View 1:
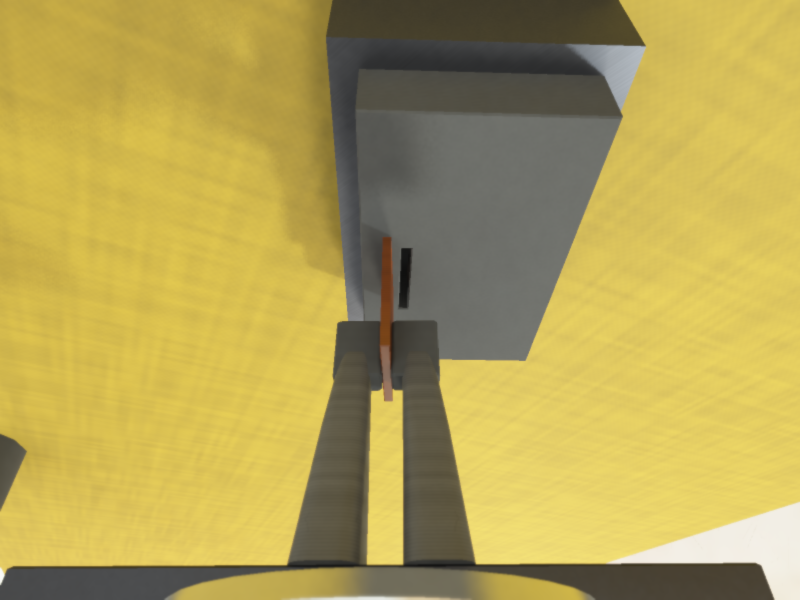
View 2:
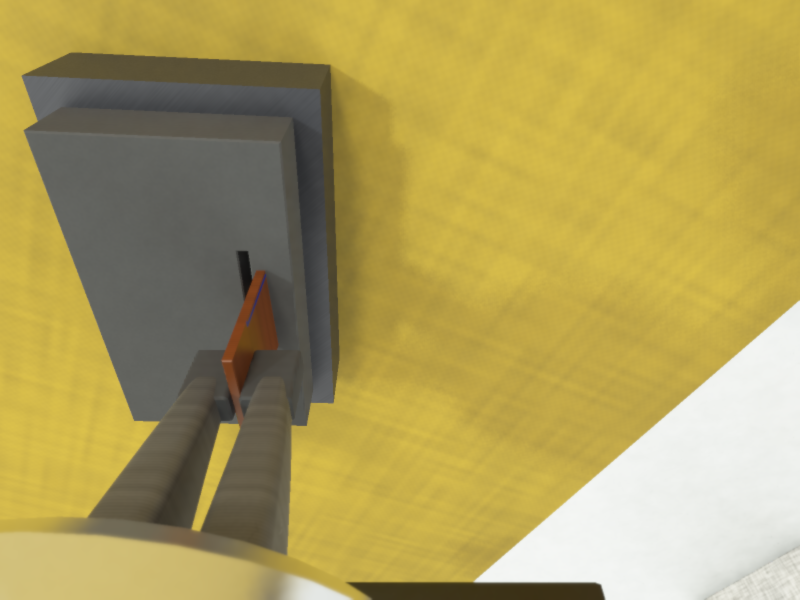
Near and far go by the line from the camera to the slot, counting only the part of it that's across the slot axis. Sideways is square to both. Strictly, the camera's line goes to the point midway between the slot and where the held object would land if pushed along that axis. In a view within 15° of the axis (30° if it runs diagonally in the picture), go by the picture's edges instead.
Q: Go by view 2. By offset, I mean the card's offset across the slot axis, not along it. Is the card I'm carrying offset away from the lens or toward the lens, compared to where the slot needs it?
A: It's offset away from the lens.
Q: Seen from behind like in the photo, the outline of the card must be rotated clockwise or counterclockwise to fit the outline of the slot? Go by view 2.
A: clockwise
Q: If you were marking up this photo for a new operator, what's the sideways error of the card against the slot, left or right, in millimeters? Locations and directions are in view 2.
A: Right, 5.7 mm
